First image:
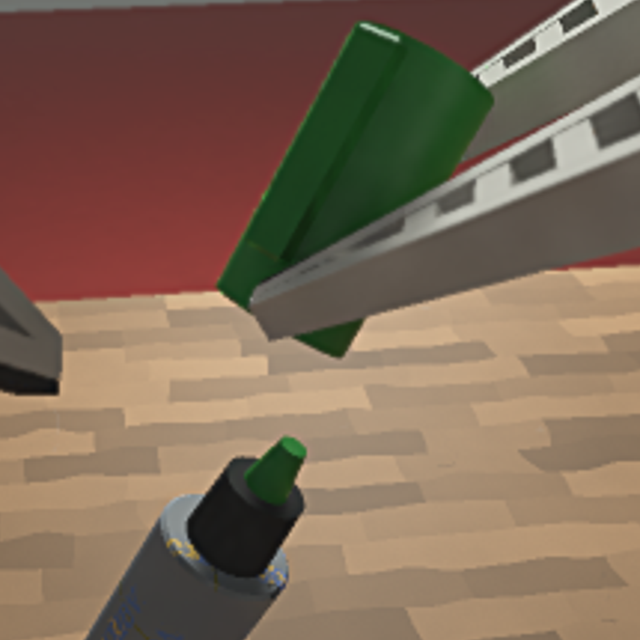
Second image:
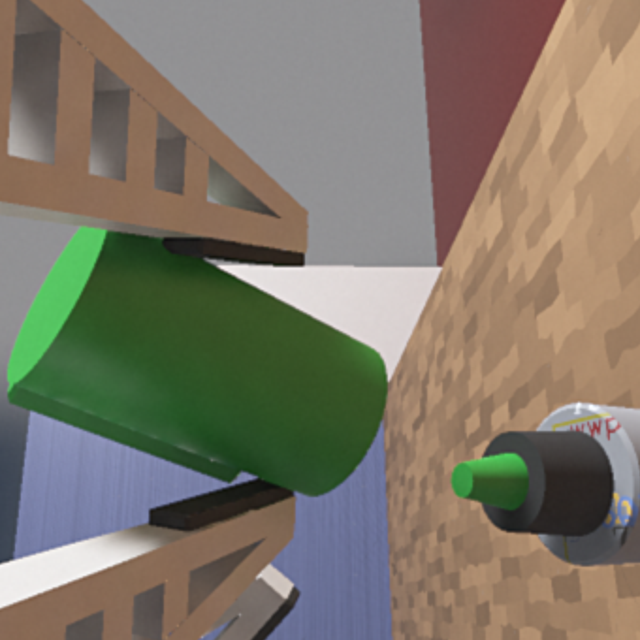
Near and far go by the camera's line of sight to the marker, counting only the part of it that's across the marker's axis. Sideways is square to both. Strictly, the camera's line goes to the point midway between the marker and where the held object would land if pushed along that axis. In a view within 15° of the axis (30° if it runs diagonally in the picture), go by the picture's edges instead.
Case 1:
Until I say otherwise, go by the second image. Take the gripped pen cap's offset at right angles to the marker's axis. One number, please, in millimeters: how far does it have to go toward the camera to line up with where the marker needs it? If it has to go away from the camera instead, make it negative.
+8.6 mm

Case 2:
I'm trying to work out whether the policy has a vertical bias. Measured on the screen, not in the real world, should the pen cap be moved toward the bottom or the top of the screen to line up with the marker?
Bottom

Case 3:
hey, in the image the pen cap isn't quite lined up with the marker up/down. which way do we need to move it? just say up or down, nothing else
down

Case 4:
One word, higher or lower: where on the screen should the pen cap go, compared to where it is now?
lower

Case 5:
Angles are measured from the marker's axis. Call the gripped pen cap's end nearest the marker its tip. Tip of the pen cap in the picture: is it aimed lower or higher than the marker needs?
lower

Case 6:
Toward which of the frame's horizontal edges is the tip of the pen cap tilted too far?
Toward the bottom edge

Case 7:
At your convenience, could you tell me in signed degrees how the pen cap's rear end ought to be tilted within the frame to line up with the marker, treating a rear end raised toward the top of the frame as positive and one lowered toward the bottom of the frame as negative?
-17°
